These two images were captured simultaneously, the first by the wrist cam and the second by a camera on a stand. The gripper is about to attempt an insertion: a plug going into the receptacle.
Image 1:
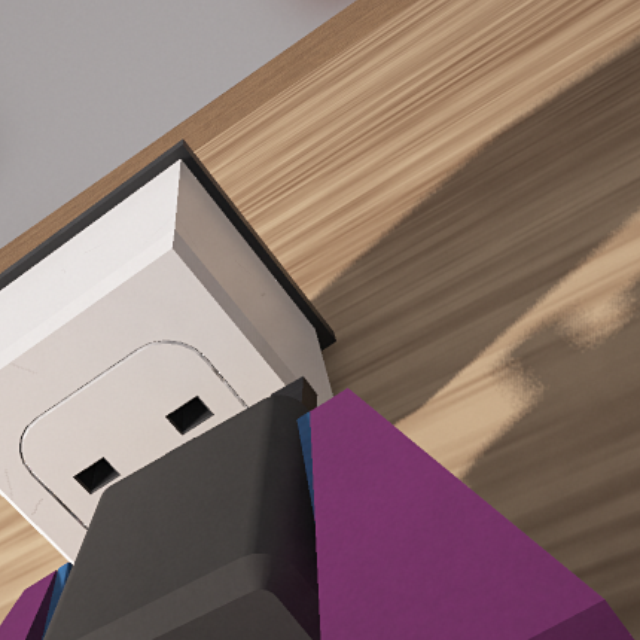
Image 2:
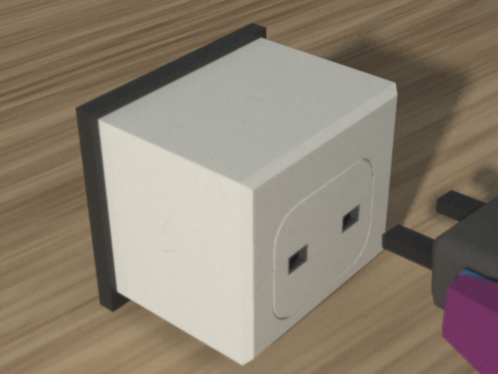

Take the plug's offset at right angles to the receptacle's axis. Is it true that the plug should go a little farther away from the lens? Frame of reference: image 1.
Yes
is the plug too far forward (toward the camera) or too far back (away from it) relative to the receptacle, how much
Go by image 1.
too far forward, 14 mm
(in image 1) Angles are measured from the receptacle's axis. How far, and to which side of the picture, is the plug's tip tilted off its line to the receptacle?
8° to the right
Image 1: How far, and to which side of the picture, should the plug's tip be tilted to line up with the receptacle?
8° to the left
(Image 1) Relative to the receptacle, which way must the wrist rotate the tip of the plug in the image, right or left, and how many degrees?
Left, 8 degrees
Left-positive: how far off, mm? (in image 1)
-17 mm
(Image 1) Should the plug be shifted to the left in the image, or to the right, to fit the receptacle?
It should be shifted to the left.
